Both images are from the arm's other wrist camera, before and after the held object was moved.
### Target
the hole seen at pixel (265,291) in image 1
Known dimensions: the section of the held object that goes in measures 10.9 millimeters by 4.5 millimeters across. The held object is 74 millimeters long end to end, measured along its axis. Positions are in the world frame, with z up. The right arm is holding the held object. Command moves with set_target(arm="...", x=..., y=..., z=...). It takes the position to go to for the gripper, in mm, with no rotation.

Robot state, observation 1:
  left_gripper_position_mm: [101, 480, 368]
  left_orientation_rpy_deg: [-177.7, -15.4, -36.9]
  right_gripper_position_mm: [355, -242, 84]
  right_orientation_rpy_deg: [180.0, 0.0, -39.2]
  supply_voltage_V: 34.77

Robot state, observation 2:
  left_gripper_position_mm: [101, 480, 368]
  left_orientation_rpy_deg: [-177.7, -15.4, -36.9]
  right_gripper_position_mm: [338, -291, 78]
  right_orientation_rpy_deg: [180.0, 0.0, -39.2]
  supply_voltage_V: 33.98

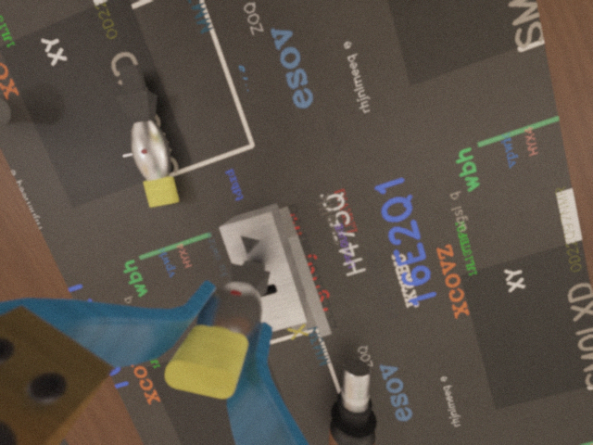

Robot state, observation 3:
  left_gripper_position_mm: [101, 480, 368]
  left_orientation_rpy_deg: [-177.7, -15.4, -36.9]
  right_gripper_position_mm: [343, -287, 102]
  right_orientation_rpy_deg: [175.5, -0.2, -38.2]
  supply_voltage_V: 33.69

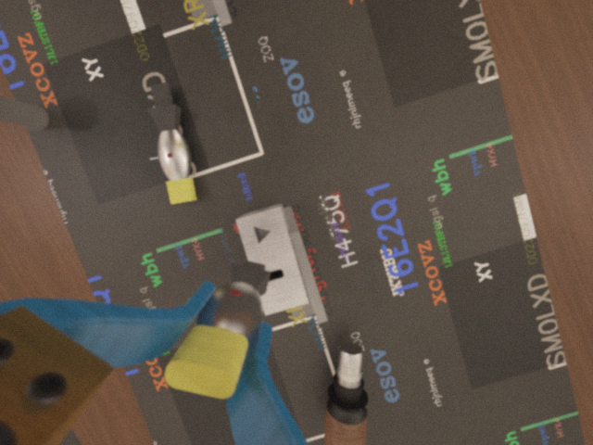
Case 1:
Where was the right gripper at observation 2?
[338, -291, 78]

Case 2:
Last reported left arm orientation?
[-177.7, -15.4, -36.9]
